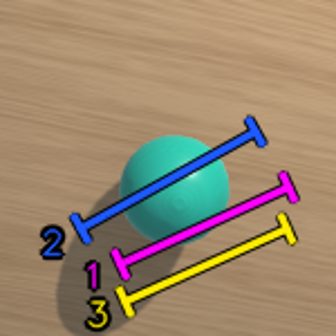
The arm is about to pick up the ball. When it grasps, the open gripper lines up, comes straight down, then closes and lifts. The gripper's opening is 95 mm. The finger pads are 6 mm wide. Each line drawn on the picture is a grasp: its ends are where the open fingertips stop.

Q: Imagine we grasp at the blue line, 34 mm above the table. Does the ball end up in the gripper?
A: Yes
